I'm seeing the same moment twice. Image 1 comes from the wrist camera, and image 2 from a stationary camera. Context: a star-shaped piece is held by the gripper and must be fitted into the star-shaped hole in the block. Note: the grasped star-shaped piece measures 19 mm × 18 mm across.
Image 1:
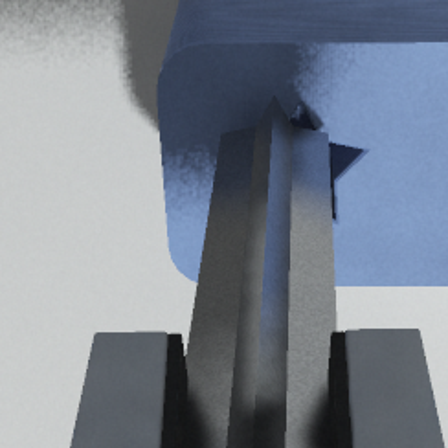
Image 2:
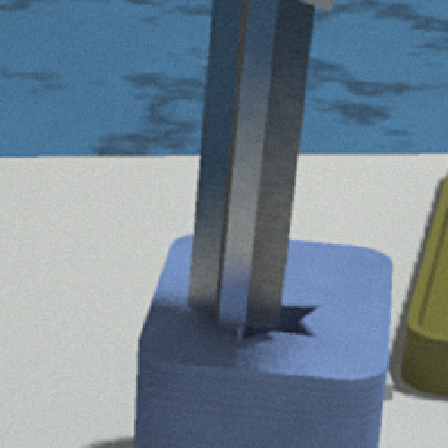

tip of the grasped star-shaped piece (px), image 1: [274, 150]
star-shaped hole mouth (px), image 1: [298, 171]
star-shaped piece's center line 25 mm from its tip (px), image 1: [270, 219]
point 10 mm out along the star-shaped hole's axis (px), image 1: [300, 195]
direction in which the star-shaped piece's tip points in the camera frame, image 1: [0.04, -0.68, 0.73]
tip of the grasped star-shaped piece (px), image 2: [238, 313]
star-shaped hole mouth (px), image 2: [264, 315]
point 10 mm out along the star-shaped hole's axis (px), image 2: [268, 268]
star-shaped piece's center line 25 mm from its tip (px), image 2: [250, 192]
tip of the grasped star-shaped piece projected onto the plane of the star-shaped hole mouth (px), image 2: [237, 322]
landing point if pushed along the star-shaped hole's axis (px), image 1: [274, 145]
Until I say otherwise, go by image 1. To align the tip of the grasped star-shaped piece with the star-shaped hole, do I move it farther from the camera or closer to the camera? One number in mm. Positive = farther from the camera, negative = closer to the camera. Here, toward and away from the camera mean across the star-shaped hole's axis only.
5.1
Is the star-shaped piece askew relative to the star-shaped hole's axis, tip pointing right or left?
right
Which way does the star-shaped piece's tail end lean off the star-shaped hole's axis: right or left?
left
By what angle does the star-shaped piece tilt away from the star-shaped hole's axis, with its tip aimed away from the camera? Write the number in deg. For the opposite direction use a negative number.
-2
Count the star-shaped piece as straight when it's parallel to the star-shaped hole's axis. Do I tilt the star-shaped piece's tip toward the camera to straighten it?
No.
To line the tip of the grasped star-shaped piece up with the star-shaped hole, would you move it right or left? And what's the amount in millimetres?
4.3 mm right
